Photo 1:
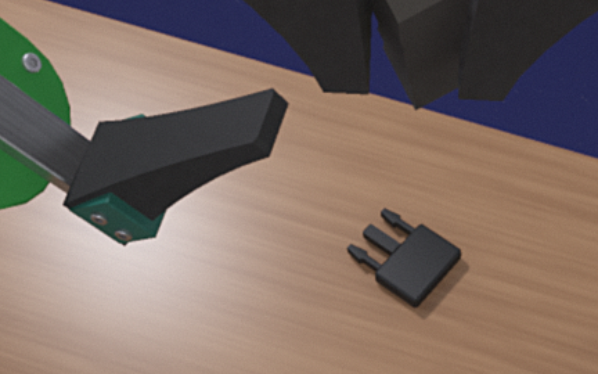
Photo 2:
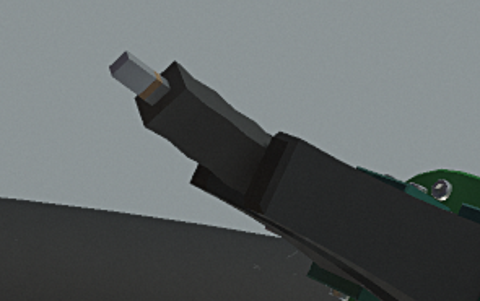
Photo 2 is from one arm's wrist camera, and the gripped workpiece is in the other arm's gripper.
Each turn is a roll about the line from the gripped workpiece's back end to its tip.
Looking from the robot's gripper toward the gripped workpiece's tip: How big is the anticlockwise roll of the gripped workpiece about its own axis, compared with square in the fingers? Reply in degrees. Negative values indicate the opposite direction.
29.9
